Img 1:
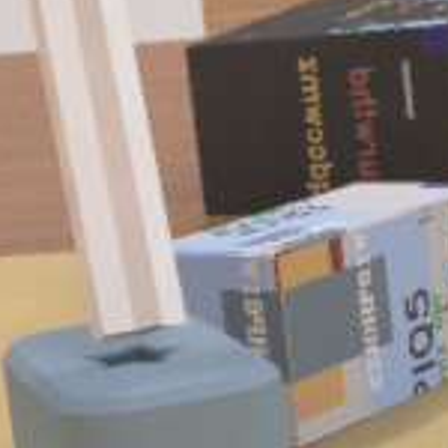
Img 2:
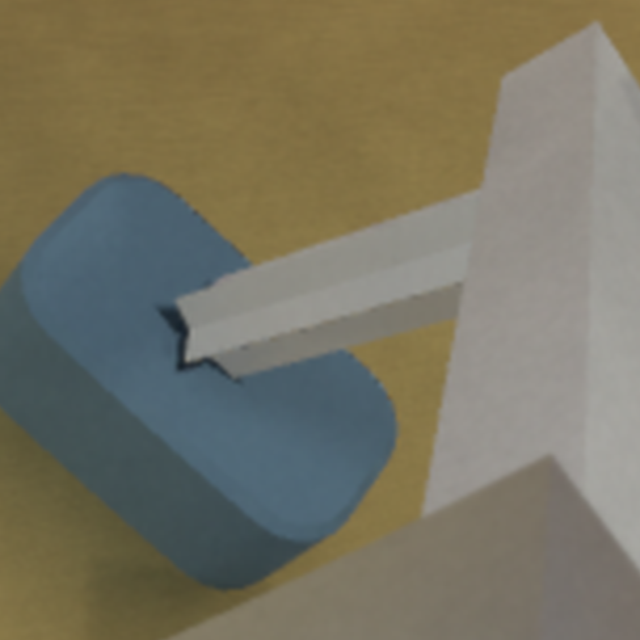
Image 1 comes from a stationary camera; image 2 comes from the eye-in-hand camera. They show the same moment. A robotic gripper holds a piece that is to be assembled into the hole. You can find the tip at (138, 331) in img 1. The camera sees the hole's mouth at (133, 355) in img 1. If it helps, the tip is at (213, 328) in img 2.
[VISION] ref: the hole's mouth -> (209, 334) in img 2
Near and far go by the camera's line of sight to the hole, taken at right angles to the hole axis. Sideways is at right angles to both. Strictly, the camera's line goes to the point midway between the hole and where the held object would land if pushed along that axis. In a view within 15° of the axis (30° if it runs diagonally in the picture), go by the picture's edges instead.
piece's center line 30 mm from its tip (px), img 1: (92, 93)
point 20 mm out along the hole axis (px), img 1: (112, 194)
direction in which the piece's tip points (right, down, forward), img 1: [0.20, 0.98, -0.07]
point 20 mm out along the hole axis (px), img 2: (284, 260)
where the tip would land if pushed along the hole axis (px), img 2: (203, 338)
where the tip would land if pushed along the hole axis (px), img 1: (141, 354)
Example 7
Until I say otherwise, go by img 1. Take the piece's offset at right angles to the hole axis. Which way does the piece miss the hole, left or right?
right
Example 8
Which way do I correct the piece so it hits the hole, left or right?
left
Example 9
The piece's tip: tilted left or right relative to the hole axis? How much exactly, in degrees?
right, 3.5°
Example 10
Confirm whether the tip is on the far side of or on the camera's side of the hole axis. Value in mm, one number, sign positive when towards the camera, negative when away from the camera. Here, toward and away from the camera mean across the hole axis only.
-0.1
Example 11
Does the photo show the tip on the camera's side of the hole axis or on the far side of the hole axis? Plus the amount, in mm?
far side, 0.1 mm
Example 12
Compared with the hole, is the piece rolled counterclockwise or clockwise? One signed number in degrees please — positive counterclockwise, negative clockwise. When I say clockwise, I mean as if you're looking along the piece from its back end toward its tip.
-0.6
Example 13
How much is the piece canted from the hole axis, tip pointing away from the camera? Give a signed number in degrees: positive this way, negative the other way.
-16.5
